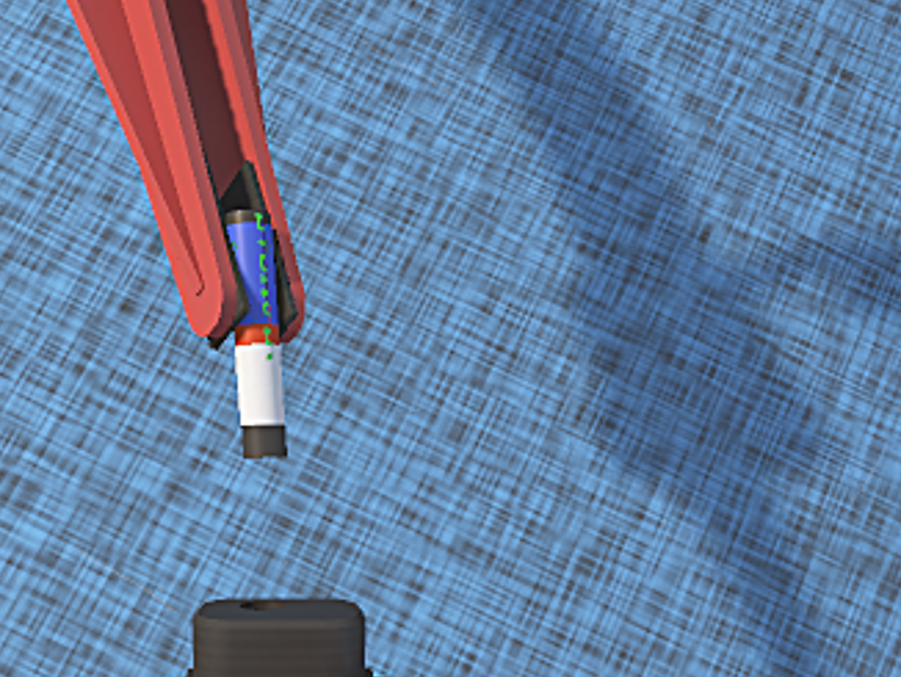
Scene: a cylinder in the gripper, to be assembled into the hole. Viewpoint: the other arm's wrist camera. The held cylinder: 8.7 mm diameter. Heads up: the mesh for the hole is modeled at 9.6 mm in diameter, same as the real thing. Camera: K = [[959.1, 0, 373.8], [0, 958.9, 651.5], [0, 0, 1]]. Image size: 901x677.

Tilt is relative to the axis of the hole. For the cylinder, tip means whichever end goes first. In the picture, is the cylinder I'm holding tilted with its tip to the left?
No

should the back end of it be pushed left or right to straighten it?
right

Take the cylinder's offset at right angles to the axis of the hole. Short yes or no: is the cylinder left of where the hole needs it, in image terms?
No

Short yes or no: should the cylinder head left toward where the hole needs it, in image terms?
Yes

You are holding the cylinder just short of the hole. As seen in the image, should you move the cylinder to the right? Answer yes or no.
No
